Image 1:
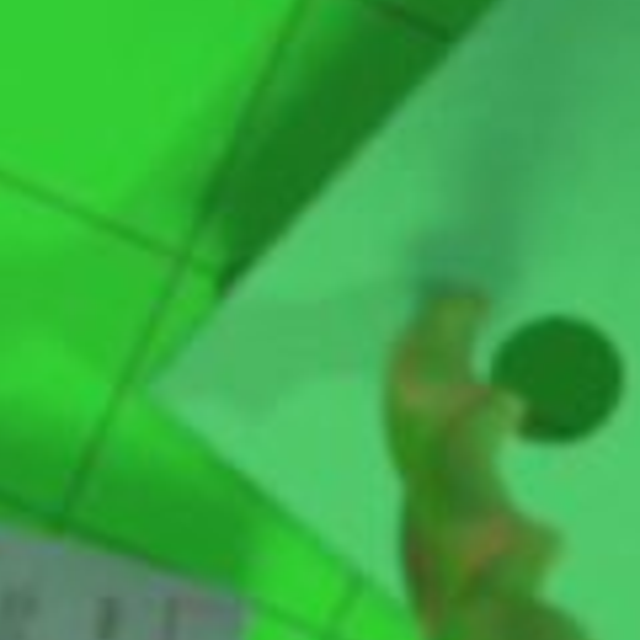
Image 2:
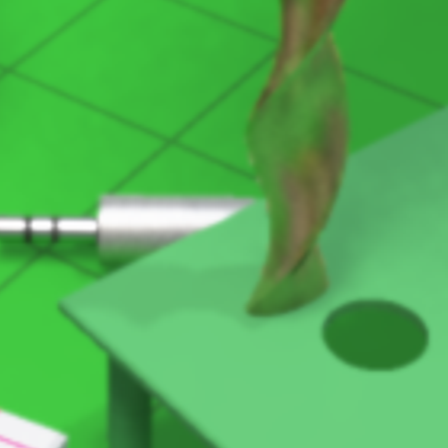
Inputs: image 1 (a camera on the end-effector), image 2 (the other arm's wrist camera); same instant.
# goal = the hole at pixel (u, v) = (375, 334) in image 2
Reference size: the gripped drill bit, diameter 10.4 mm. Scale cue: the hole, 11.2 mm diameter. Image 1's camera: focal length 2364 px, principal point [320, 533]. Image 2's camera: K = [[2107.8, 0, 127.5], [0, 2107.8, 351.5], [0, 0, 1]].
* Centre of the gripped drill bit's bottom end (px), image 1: [436, 333]
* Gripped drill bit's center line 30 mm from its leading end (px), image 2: [301, 62]
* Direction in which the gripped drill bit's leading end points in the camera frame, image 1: [-0.01, -0.37, 0.93]
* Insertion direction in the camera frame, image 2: [0.00, 0.73, 0.68]
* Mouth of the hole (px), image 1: [555, 381]
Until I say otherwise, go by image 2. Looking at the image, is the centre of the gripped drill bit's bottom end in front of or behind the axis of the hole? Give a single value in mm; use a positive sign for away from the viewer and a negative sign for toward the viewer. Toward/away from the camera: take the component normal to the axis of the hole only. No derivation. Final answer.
+4.7
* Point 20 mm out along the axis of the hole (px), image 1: [584, 465]
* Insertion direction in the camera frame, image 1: [-0.01, -0.37, 0.93]
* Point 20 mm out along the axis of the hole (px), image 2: [390, 183]
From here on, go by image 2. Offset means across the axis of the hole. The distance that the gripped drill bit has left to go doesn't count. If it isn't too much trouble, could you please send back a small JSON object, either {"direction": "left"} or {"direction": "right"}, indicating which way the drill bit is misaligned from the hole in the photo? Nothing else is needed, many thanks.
{"direction": "left"}
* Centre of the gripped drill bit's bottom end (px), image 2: [287, 296]
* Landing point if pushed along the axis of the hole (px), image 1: [436, 333]
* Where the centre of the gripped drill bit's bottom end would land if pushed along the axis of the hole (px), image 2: [287, 297]
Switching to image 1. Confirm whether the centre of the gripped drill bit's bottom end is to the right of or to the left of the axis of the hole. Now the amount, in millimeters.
Left, 8.2 mm
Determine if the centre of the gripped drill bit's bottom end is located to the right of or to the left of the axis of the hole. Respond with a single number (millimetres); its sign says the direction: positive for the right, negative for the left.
-8.2
